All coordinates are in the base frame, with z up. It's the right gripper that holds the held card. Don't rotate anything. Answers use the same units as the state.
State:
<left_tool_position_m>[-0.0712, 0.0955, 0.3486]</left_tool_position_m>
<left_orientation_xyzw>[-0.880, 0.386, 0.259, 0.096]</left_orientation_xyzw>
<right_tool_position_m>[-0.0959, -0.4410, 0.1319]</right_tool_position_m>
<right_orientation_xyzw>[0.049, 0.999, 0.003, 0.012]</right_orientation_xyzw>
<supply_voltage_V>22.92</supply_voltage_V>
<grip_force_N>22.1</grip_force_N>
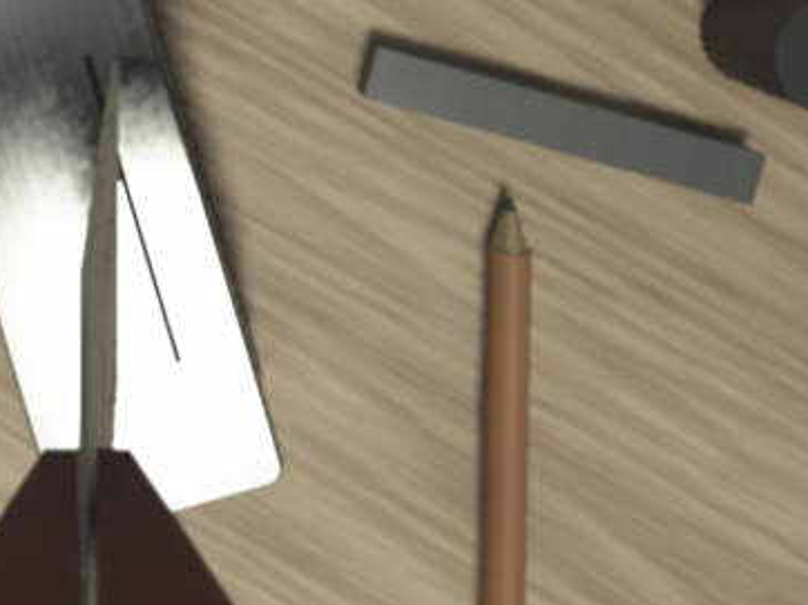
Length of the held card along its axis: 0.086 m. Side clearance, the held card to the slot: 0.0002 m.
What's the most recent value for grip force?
22.1 N
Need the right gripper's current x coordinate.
-0.0959 m
